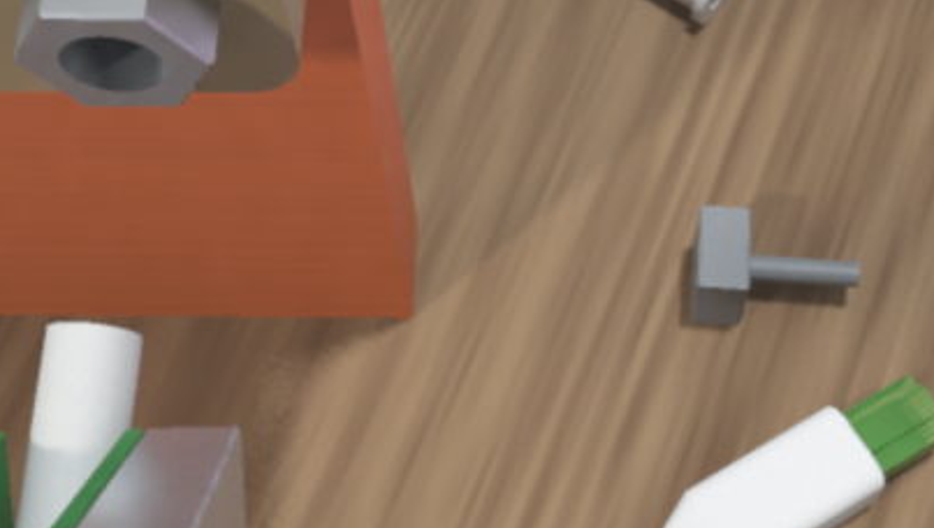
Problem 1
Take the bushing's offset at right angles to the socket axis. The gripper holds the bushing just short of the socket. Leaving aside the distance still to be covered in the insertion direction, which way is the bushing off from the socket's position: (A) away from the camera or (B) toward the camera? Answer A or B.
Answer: A
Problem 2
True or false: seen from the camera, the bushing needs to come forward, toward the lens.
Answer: True
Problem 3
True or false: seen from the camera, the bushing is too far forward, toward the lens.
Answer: False
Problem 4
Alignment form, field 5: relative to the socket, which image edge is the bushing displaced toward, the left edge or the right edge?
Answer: Right edge
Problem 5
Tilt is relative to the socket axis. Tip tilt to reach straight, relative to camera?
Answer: 10° away from the camera.
